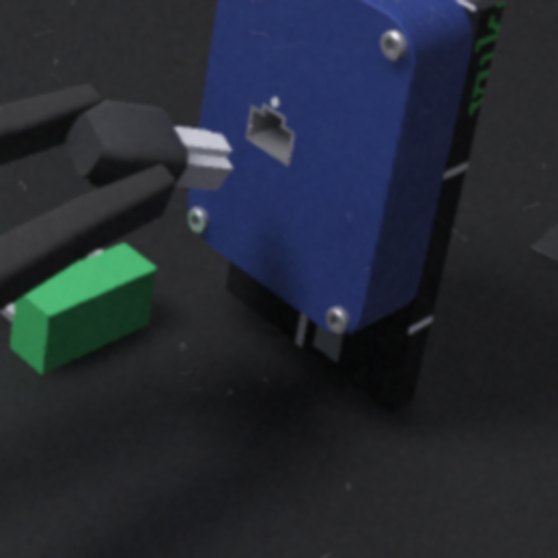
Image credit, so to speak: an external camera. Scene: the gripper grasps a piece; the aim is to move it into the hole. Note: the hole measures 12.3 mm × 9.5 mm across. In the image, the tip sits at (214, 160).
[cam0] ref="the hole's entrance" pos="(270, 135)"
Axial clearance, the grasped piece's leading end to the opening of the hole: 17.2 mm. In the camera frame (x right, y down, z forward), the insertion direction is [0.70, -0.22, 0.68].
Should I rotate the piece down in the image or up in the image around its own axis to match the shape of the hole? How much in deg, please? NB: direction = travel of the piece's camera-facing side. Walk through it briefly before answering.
Across its tip, its midline runs from (204, 175) to (224, 146)
Matched to the hole, that would run from (206, 178) to (222, 143)
So it's rolled about 15° down in the image
Answer: up, 15 degrees

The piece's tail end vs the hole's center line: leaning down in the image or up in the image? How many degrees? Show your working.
Tip at (214, 160)
30 mm back along its center line: (104, 147)
If it were straight, that would be at (109, 203)
The difference has a component of 52.9 px up in the image
At about 4.87 px/mm, that's 52.9 / 4.87 = 10.9 mm
Its tail end leans asin(10.9 / 30) = 21° that way, so its tip points down in the image
Answer: up, 21 degrees
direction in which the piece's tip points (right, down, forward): [0.73, 0.16, 0.67]
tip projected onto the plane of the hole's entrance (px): (269, 138)
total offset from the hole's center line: 0.8 mm
